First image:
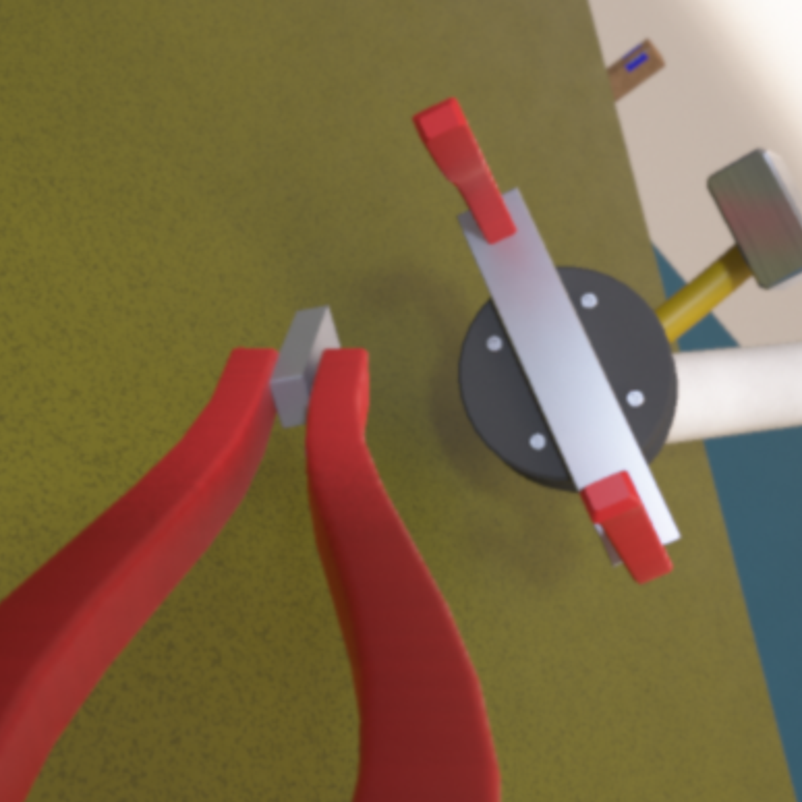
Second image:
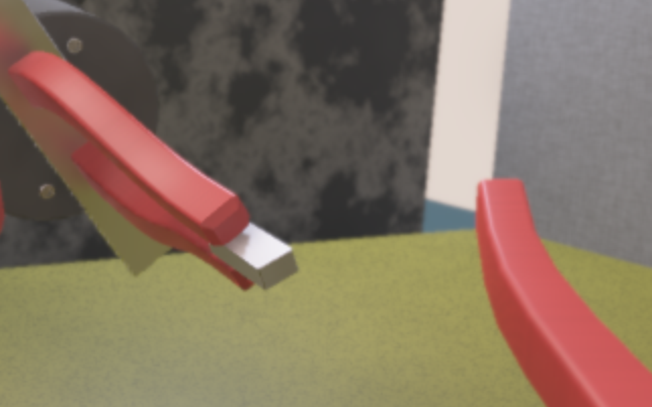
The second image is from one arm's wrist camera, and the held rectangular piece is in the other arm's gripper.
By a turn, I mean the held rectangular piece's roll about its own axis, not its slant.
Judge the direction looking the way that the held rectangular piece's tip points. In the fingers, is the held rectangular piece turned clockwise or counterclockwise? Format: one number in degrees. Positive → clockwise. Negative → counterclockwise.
-13

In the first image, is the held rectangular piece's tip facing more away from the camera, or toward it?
away

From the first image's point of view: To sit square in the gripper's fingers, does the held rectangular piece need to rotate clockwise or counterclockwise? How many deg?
13° clockwise
